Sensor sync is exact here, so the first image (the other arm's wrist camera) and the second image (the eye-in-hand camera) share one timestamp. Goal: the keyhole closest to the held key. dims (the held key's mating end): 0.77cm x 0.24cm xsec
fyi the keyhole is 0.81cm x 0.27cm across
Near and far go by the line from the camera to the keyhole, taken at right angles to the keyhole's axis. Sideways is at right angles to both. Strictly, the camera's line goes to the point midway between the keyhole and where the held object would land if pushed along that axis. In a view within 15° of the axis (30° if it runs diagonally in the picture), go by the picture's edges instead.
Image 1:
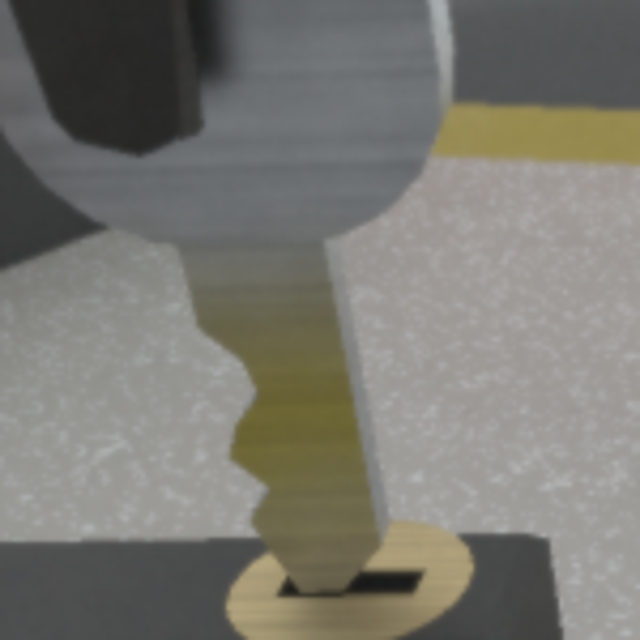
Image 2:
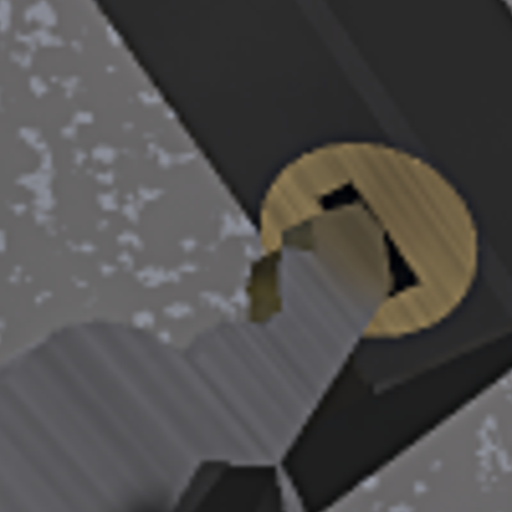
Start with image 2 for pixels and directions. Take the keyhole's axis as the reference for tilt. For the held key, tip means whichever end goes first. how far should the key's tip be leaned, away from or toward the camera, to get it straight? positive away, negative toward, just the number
+4°
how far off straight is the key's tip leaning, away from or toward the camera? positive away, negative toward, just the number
-4°
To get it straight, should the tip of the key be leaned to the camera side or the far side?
Lean it 4° to the far side.
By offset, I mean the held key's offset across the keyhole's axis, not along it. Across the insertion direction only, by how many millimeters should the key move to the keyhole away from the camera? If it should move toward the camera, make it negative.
+1 mm
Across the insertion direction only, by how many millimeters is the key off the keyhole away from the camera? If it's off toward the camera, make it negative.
-1 mm
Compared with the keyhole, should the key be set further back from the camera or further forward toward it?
Further back
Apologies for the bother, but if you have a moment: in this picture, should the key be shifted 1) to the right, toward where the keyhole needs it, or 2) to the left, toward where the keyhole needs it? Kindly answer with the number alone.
1
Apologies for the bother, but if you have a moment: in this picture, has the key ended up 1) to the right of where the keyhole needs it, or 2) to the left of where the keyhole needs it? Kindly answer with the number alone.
2
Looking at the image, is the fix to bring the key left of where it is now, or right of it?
The fix is to bring it right.
